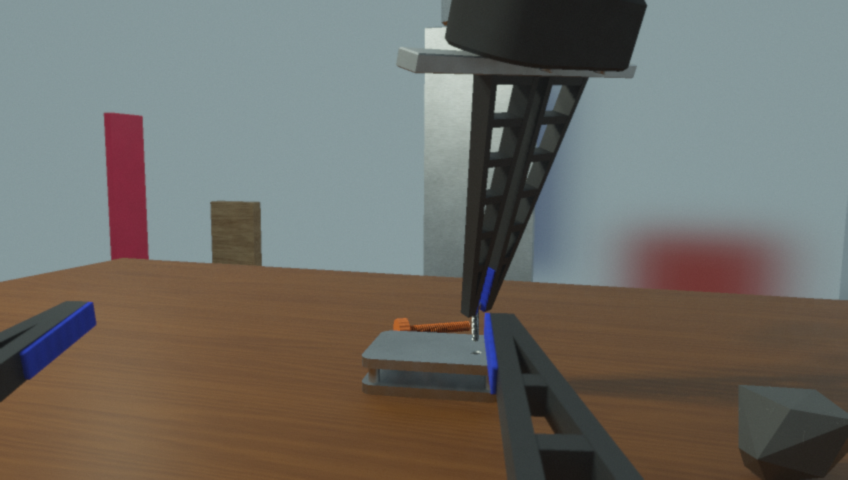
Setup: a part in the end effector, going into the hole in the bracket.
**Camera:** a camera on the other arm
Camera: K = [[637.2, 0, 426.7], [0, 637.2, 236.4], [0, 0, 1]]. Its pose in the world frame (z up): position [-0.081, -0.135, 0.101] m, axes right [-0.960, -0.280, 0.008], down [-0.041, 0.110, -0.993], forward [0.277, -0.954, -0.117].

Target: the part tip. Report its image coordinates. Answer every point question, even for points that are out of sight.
(475, 340)

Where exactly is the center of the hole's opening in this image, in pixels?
(475, 352)

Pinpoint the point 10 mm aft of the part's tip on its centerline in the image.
(475, 320)

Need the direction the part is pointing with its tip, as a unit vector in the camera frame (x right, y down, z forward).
[0.02, 0.92, 0.39]

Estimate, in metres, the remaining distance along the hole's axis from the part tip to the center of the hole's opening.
0.0060 m

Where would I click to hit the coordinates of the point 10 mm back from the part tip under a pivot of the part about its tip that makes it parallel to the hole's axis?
(476, 318)

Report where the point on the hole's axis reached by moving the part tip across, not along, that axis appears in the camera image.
(475, 339)

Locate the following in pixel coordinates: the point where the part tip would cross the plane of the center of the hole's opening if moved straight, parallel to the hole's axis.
(475, 353)

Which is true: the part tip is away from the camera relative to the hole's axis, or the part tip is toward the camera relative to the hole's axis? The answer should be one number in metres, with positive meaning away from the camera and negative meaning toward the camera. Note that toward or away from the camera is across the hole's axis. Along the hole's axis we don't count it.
-0.0010

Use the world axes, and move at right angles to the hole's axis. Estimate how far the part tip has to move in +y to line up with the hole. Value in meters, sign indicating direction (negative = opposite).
-0.0010

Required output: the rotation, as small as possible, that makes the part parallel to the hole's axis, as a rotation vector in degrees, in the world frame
[16, 3, 0]

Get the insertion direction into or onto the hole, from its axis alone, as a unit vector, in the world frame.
[0.00, 0.00, -1.00]

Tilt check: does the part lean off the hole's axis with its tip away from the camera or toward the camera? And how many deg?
Unclear from this view: probably between 0° and 28° away. I'd look again from closer, or from another side.

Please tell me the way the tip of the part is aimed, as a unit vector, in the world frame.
[0.05, -0.28, -0.96]

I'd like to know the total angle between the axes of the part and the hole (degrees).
16°
